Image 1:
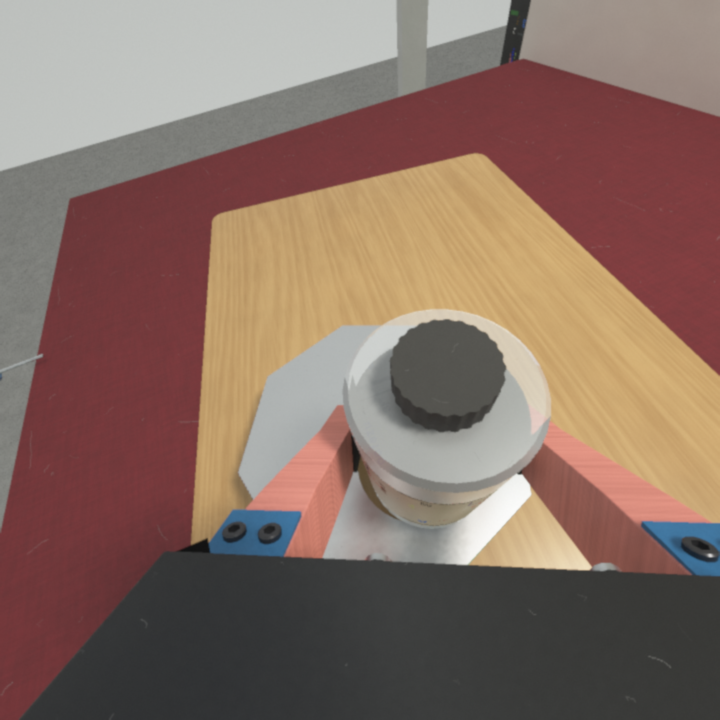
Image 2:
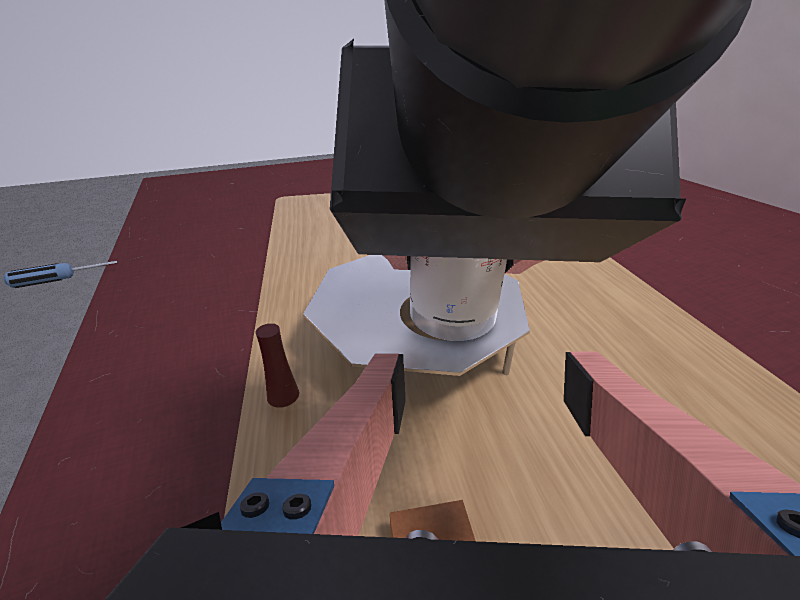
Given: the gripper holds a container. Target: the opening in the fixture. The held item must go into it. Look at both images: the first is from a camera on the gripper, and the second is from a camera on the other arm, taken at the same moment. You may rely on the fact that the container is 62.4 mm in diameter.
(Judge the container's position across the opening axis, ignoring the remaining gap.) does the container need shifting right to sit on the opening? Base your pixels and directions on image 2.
no
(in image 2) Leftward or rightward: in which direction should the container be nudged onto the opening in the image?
Leftward
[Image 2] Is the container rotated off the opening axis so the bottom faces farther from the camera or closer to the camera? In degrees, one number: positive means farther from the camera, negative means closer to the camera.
3
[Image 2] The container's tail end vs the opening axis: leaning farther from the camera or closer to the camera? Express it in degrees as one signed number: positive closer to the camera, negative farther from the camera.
3
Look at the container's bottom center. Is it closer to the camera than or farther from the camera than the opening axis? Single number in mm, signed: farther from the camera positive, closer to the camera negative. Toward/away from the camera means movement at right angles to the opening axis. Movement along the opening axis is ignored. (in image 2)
-3.5
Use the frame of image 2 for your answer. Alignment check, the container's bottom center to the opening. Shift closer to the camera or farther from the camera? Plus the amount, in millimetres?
3.5 mm farther
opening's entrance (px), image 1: (413, 460)
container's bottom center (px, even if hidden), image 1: (425, 466)
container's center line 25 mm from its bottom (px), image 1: (428, 453)
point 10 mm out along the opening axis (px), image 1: (414, 454)
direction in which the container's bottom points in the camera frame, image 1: [0.12, 0.53, 0.84]
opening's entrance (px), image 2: (443, 312)
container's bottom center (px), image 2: (452, 313)
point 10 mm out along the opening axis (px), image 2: (444, 301)
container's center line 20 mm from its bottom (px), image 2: (454, 291)
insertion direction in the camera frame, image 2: [0.00, 0.83, 0.55]
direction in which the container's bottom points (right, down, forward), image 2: [0.01, 0.80, 0.60]
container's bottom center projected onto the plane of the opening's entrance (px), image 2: (452, 315)
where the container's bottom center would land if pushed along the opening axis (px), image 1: (425, 467)
